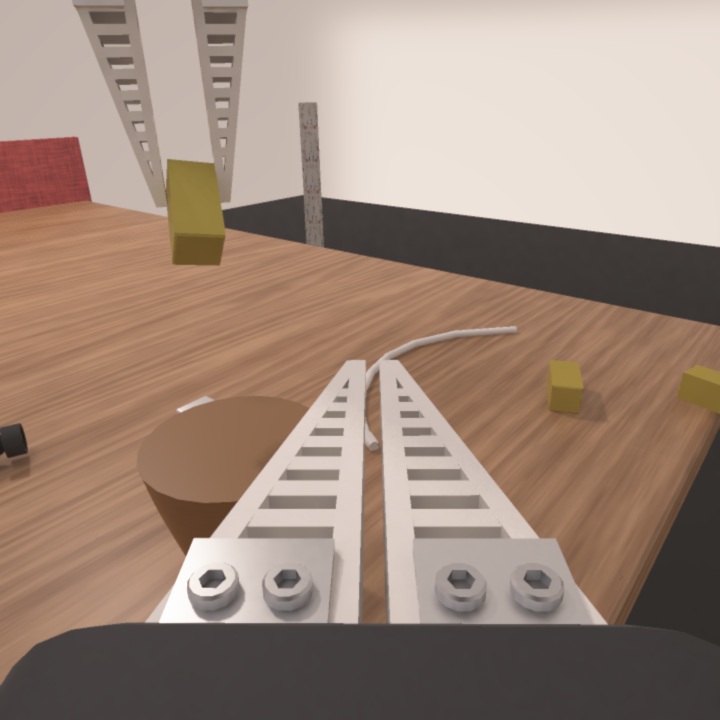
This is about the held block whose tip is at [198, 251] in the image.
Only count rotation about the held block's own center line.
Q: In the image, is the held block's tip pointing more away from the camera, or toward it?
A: toward
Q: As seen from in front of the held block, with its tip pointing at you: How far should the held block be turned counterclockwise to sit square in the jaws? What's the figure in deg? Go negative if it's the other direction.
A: +10
